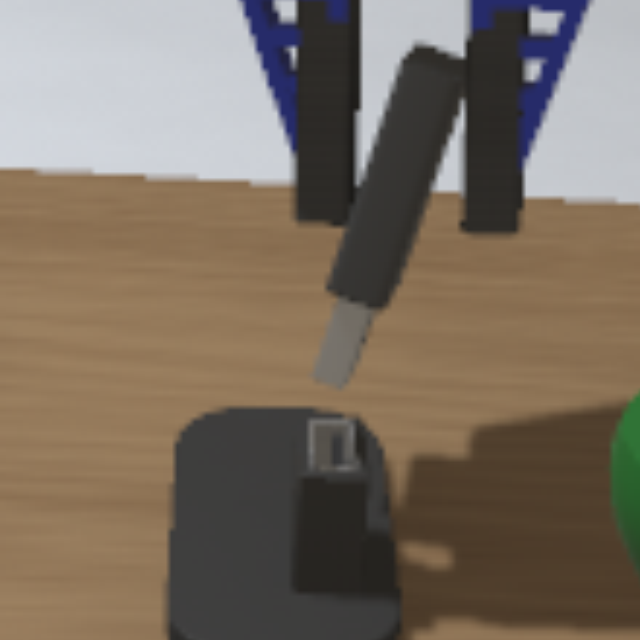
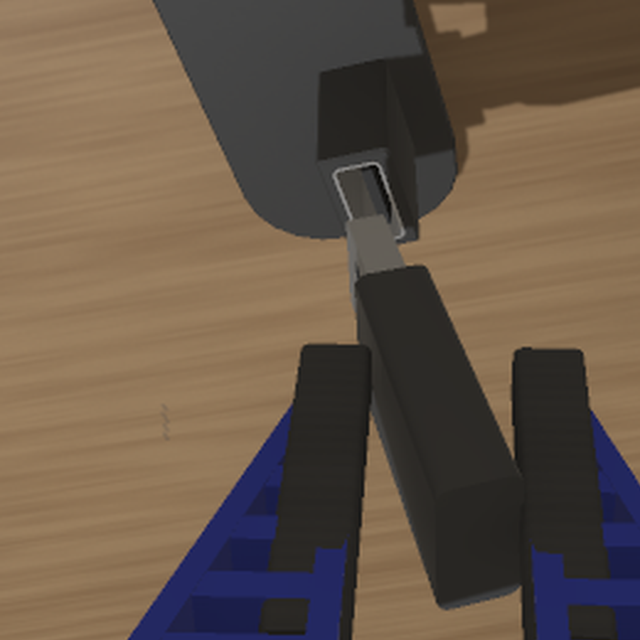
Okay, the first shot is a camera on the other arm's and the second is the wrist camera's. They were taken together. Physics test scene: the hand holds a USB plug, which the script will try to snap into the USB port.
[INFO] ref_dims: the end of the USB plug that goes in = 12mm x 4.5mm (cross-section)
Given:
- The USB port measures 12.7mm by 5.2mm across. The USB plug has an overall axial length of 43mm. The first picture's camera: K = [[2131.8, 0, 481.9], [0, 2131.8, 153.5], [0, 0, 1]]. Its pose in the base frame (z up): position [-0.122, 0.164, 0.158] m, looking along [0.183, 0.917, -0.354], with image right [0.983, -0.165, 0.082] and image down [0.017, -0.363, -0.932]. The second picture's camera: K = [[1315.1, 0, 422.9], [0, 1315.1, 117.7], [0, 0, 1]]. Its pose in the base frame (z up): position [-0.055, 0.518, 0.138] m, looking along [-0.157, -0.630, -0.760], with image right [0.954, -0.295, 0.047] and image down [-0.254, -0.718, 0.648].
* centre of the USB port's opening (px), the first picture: [332, 444]
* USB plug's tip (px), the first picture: [335, 370]
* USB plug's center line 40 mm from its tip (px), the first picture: [431, 86]
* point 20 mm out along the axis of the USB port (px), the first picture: [341, 306]
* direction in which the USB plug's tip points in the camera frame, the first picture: [-0.32, 0.92, 0.22]
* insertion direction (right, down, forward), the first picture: [-0.08, 0.93, 0.35]
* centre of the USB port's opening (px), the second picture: [369, 204]
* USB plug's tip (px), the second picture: [366, 257]
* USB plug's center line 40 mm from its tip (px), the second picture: [468, 516]
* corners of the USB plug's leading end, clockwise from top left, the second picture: [345, 219], [383, 212], [387, 294], [350, 301]
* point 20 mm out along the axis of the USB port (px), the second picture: [372, 329]
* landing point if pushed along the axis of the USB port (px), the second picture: [365, 197]
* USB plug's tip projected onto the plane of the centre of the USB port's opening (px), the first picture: [330, 439]

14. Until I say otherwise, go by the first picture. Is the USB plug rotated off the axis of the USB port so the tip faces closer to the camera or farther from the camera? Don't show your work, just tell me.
closer

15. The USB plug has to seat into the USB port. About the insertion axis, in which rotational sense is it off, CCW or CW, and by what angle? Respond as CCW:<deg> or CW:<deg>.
CW:14.0

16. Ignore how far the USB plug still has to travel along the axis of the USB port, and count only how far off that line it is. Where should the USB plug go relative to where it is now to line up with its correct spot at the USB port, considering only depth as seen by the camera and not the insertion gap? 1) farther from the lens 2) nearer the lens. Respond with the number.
2

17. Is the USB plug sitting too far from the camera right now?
Yes

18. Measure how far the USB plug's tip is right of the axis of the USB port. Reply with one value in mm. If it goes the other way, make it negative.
0

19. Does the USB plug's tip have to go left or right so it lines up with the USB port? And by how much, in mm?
0 mm

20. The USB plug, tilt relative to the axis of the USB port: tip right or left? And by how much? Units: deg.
left, 14.2°

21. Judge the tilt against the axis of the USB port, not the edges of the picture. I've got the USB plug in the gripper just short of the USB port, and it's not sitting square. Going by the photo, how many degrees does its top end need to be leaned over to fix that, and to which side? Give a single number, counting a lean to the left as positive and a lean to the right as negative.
14.2°

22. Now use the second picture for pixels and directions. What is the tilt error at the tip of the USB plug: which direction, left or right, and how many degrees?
Left, 12.8°
